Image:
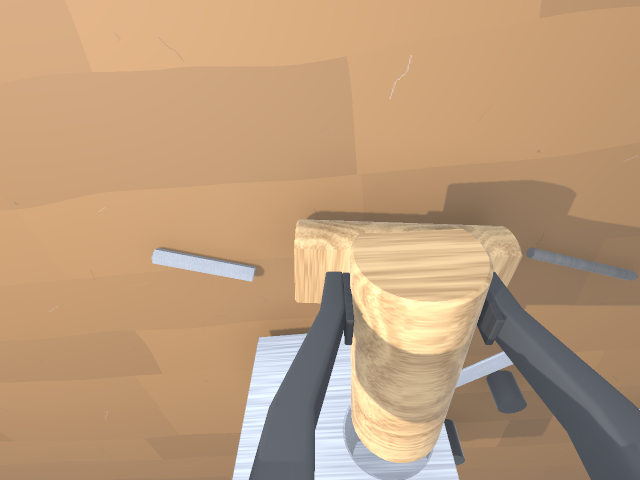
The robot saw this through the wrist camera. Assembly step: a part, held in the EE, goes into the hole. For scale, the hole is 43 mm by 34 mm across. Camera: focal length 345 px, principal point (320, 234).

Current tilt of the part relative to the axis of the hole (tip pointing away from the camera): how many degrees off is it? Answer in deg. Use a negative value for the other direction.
0

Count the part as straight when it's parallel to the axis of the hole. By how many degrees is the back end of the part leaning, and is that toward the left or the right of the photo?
5°, toward the right.

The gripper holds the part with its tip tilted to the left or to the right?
The tip is tilted to the left.

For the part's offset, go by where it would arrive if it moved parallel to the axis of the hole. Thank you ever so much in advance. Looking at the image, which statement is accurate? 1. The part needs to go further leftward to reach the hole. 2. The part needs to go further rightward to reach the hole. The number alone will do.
1

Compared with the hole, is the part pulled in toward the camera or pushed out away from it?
Pushed out
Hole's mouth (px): (387, 428)
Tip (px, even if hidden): (394, 414)
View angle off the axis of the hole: 24 degrees
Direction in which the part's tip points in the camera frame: [0.06, 0.80, 0.60]
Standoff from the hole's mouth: 11.4 mm
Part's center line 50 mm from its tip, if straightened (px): (392, 353)
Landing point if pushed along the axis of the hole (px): (395, 426)
